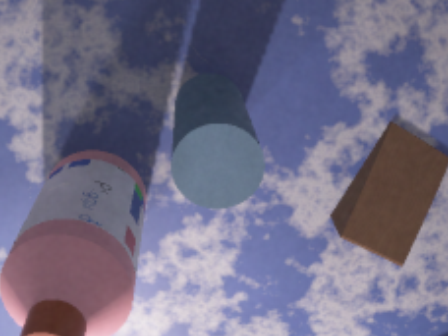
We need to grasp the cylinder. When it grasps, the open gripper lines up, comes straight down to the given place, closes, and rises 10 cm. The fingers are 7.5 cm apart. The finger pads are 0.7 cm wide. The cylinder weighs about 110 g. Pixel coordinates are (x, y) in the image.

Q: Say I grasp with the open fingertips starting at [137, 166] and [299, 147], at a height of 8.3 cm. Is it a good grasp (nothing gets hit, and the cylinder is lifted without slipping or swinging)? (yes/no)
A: yes
